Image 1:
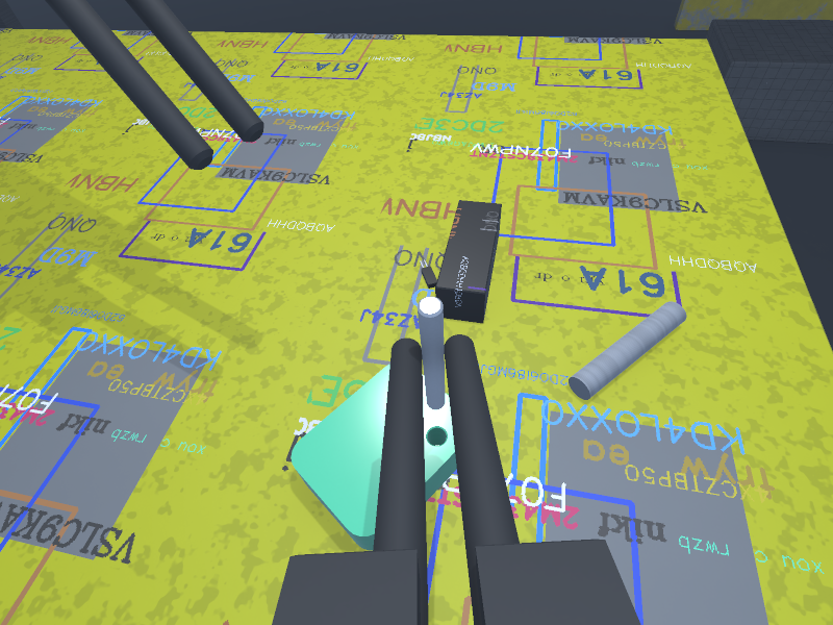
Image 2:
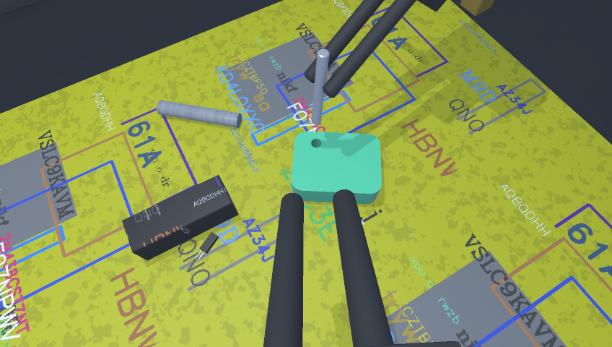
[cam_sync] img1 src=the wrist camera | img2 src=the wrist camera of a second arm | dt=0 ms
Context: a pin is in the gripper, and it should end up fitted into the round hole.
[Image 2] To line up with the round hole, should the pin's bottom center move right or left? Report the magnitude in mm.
0.6 mm right
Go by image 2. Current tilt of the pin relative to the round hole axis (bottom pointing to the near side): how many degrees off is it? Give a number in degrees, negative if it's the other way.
4
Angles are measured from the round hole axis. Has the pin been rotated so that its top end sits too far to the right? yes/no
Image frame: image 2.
yes
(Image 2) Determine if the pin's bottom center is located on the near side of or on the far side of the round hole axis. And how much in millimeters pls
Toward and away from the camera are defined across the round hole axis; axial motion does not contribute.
0.3 mm to the far side
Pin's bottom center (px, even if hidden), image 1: [435, 401]
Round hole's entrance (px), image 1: [436, 436]
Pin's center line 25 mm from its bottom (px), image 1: [434, 370]
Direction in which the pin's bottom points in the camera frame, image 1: [0.06, 0.56, 0.82]
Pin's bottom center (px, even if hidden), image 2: [316, 121]
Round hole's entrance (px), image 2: [316, 142]
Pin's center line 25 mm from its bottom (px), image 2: [318, 97]
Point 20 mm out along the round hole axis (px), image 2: [316, 128]
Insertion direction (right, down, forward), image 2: [0.02, 0.44, 0.90]
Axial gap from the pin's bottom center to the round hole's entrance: 28.9 mm
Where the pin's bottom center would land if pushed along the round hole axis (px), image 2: [315, 142]
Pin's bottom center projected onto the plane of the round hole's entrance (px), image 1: [438, 435]
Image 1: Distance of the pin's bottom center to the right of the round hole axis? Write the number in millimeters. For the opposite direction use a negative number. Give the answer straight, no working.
0.6
